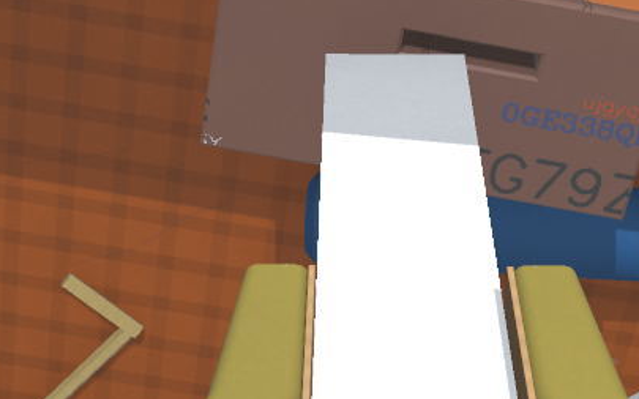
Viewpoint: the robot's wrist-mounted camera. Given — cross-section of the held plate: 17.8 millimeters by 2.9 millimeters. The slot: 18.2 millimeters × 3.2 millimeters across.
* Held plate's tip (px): (394, 63)
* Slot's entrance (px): (470, 55)
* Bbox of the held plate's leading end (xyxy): [325, 53, 464, 73]
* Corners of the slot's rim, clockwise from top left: (404, 31), (541, 56), (536, 78), (399, 53)
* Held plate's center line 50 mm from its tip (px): (407, 297)
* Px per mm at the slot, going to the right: 7.7
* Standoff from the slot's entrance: 2.8 mm
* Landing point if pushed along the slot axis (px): (395, 53)
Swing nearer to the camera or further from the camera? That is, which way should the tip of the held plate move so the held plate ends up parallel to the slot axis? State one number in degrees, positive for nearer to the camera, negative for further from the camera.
-1
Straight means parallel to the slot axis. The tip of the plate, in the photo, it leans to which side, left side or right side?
left
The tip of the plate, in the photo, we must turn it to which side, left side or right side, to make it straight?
right
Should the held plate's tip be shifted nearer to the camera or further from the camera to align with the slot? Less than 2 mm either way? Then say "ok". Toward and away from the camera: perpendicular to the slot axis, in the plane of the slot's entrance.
ok
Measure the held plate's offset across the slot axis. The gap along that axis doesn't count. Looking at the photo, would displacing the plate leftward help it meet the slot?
No
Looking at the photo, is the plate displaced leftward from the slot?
Yes
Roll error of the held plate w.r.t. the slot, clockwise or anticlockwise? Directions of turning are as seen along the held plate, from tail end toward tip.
Anticlockwise
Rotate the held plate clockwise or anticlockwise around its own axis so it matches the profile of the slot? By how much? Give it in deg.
Clockwise, 9 degrees
